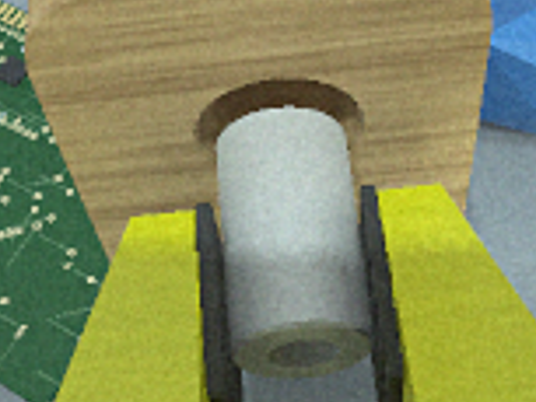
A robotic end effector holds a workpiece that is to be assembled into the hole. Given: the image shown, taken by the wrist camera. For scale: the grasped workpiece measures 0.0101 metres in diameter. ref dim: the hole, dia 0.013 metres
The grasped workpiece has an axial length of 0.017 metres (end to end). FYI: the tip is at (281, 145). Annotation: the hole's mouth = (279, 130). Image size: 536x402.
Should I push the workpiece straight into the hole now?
Yes. It's lined up and straight, so slide it straight in.
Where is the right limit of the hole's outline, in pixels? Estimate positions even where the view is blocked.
(360, 122)
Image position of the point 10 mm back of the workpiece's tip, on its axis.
(293, 259)
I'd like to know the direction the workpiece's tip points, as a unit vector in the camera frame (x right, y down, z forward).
[-0.14, -0.82, 0.56]
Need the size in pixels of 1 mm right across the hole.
12.7
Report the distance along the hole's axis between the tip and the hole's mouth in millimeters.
1.8 mm
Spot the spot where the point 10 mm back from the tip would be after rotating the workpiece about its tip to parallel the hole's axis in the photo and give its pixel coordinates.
(293, 259)
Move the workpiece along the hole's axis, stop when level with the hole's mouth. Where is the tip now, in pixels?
(279, 126)
